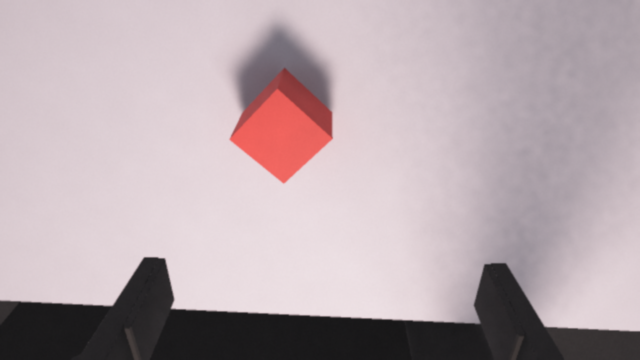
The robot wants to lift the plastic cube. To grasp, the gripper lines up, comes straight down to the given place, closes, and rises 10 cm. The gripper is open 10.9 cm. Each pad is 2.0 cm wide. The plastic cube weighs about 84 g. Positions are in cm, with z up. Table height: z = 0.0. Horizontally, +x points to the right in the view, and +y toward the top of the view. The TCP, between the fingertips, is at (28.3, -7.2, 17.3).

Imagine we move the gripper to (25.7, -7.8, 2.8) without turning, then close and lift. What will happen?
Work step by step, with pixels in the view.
Open fingertips: (202, 129) and (368, 132)
Their height above the table: 2.8 cm
Way in: clear.
The fingers overlap it by 1.7 cm from their tips.
Width at the pads: 6.3 cm
Once gripped, the pads press on it head-on.
Weight: about 84 g
Center of mass: (284, 125), 0.2 cm horizontally from the middle of where it's gripped
The pads can hold that.
Answer: It's held firmly, and lifts cleanly.
